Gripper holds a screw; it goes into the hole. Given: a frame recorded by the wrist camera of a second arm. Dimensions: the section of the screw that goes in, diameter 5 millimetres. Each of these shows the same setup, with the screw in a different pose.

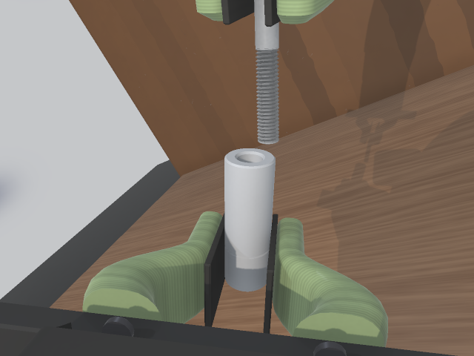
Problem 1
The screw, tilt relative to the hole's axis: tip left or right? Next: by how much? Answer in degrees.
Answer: Right, 3.4°

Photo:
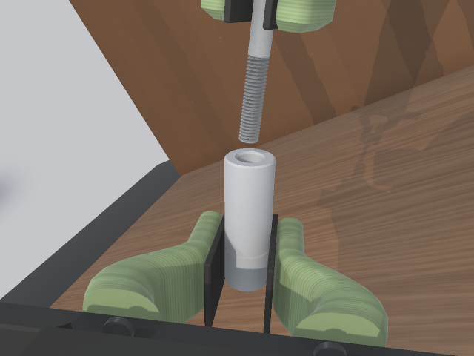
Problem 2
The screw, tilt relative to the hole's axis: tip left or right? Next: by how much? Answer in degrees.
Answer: Left, 5.1°

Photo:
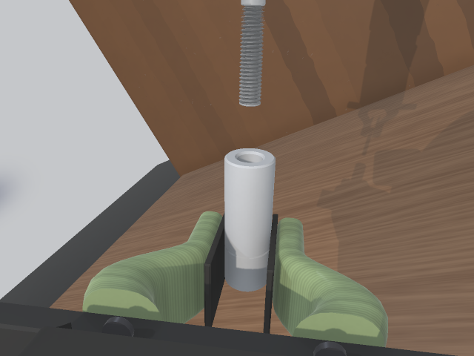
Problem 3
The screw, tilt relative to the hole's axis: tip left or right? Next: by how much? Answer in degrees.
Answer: Left, 0.4°

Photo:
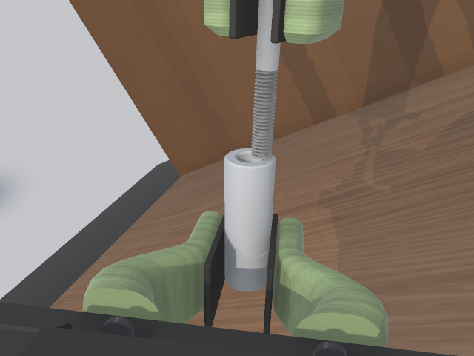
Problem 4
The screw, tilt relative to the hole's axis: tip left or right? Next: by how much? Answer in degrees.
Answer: Left, 1.2°
